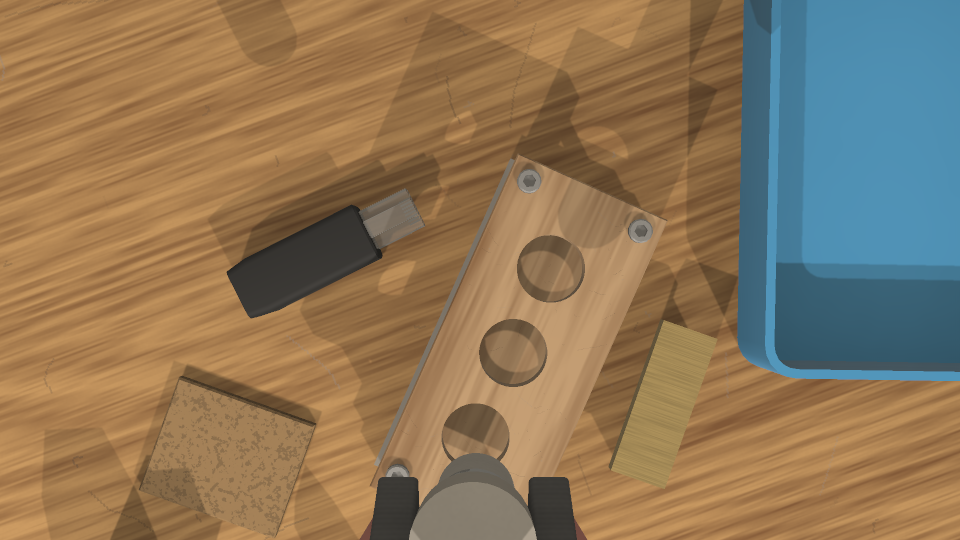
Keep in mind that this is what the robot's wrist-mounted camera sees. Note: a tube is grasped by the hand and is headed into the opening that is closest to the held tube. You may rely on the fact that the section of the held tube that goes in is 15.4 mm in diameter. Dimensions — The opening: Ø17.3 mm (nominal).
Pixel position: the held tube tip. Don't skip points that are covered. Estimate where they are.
[475, 491]
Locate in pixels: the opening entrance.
[475, 437]
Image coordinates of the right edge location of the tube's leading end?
[510, 491]
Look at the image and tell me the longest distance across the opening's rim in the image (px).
68
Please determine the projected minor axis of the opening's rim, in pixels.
67
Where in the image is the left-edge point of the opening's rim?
[441, 437]
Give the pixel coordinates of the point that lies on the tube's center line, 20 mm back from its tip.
[474, 510]
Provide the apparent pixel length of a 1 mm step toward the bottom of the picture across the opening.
3.9
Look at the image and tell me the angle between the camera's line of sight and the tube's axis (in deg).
9
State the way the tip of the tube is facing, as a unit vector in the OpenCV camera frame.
[0.00, 0.09, 1.00]
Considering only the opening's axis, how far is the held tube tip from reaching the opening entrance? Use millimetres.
Unclear from nearly end-on: about 30 to 53 mm. A side view would settle it.
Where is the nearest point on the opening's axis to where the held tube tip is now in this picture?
[475, 484]
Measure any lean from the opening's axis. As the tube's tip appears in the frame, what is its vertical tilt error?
Tip tilted down
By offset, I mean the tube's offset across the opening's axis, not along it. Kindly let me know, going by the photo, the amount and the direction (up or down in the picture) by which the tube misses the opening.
Down, 1 mm
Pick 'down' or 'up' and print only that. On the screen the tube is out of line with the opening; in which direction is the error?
down
